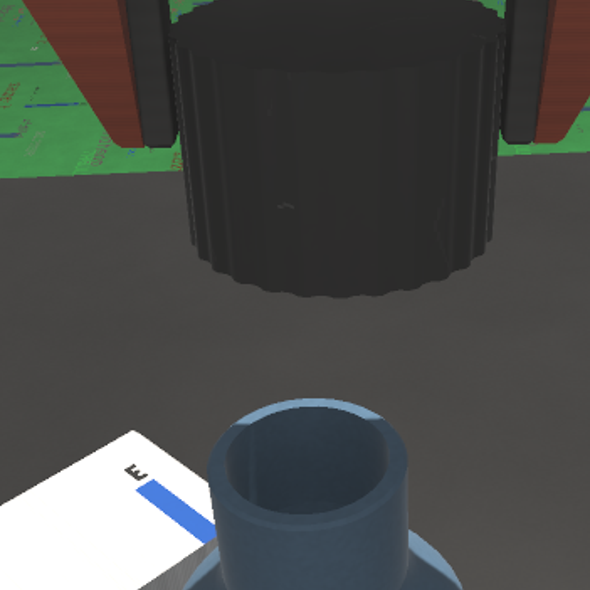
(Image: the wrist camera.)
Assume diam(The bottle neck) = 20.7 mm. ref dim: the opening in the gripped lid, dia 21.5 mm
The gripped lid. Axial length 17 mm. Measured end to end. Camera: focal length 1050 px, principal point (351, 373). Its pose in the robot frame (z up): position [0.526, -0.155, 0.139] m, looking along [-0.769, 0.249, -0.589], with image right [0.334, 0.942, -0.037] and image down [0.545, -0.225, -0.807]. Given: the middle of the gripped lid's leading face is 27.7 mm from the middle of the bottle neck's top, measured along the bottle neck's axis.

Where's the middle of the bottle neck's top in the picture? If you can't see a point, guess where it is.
(307, 457)
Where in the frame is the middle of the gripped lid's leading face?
(341, 226)
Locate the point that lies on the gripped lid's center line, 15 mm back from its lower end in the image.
(337, 50)
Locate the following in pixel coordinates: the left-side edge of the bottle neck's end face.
(210, 463)
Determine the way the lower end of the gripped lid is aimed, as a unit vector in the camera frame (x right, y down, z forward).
[0.02, 0.84, 0.54]
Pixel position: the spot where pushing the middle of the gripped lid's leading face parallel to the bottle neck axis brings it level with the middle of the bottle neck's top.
(353, 469)
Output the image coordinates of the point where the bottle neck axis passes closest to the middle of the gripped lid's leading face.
(287, 216)
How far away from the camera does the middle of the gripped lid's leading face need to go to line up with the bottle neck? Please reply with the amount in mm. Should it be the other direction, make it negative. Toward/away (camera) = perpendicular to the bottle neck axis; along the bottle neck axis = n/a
2.3
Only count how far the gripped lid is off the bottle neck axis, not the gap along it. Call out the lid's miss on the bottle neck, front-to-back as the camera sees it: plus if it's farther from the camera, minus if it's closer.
-2.3 mm
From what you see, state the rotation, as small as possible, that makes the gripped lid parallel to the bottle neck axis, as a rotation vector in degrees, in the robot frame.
[2, 3, 0]
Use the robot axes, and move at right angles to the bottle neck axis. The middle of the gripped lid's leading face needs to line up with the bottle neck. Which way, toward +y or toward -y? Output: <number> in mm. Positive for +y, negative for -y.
-3.8
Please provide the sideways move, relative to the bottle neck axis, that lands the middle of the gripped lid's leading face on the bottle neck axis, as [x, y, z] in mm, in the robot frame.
[-3.5, -3.8, 0.0]
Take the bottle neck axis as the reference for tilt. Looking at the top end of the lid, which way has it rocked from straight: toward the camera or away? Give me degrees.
Away from the camera, 3°
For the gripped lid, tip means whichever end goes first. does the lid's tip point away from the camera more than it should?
no
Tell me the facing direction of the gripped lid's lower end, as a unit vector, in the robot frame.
[0.05, -0.04, -1.00]
